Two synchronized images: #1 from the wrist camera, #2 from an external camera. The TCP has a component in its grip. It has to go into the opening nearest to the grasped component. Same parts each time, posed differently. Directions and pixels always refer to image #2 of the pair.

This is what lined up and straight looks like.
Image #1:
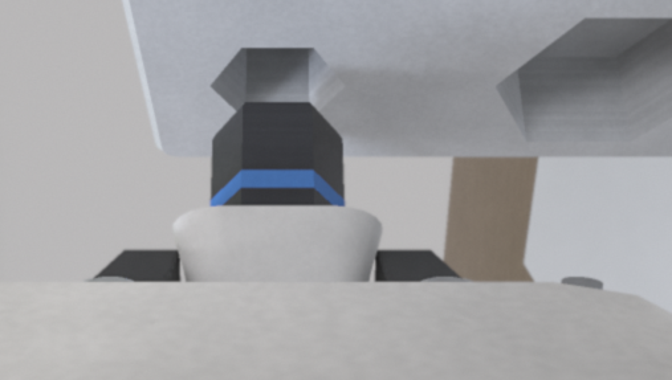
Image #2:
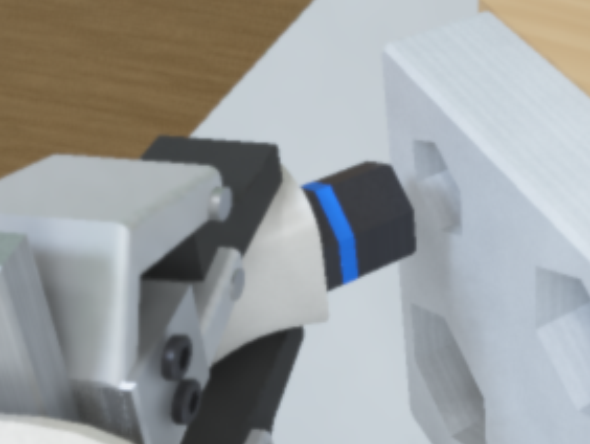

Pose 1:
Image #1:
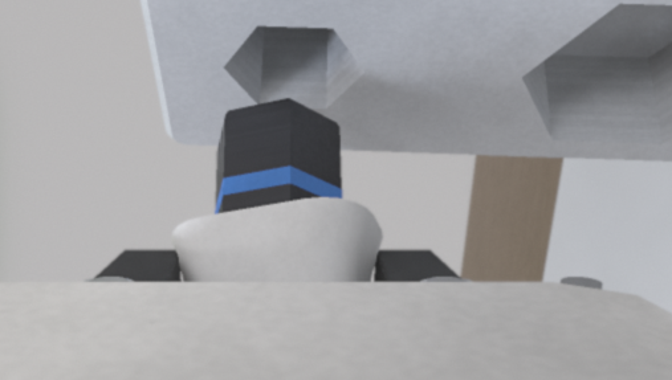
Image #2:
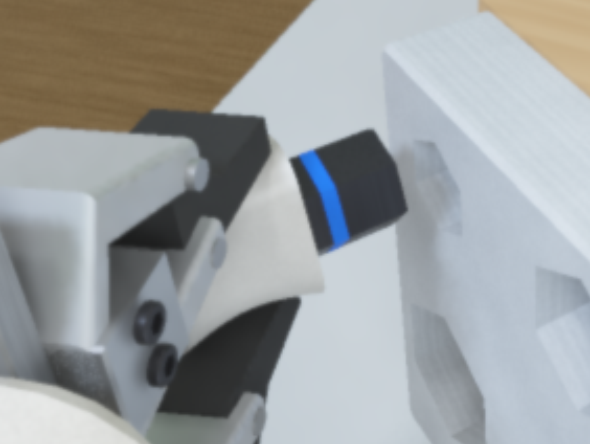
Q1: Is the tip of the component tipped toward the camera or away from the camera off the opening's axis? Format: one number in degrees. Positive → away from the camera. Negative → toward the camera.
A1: -2.9
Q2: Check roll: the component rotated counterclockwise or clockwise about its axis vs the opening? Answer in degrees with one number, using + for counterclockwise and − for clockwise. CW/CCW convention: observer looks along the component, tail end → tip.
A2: 19.4
